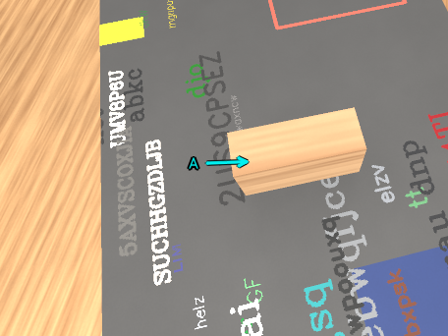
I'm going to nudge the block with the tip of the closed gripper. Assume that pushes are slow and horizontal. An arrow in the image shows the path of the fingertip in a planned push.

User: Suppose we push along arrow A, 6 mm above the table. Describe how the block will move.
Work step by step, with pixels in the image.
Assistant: The push goes from [207, 163] to [246, 161].
In the image, it goes mostly right.
The center of mass is at [297, 153]. Projected to the push's height, it's at [298, 160].
The push's line passes through the center of mass.
Pushing right, through the center of mass, slides it with almost no turn.
Answer: It slides along with almost no turn.
